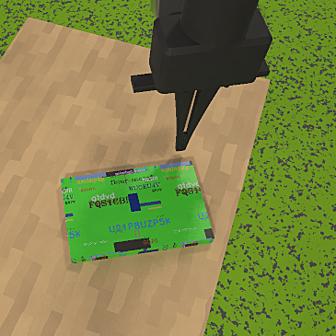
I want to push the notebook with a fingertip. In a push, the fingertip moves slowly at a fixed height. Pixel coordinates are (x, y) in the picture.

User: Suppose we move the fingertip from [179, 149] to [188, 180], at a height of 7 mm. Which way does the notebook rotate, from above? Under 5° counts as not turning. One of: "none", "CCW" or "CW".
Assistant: CW
